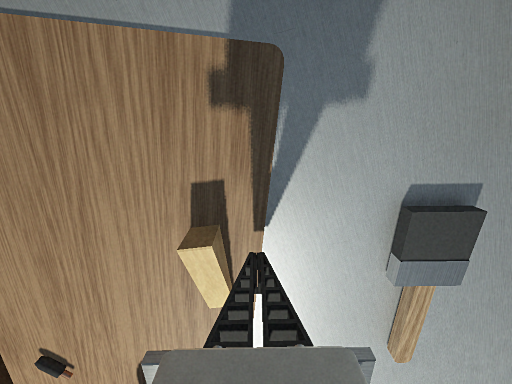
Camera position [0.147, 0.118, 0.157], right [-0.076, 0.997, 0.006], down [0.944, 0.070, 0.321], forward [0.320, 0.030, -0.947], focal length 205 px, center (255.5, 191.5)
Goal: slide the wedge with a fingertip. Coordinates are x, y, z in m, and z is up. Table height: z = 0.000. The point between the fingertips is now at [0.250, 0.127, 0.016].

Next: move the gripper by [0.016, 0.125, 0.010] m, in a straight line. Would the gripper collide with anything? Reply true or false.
false
